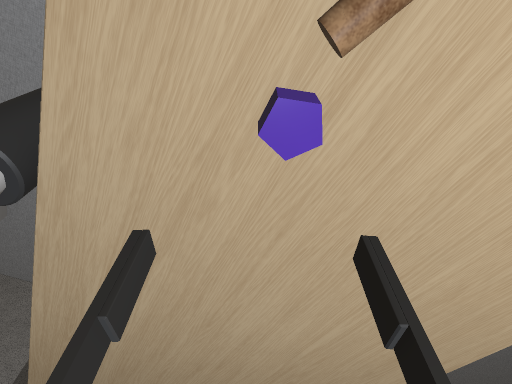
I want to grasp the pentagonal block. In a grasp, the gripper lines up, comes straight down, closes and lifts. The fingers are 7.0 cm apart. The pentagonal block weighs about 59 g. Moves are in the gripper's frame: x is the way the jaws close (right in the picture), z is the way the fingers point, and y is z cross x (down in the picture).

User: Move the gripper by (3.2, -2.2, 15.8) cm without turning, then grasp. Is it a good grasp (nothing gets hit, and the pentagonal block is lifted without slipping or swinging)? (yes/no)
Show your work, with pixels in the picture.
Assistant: Open fingertips: (255, 74) and (344, 76)
Their height above the table: 1.9 cm
Way in: clear.
Between the pads: nothing. They close 0.7 cm to the side of it.
Answer: no
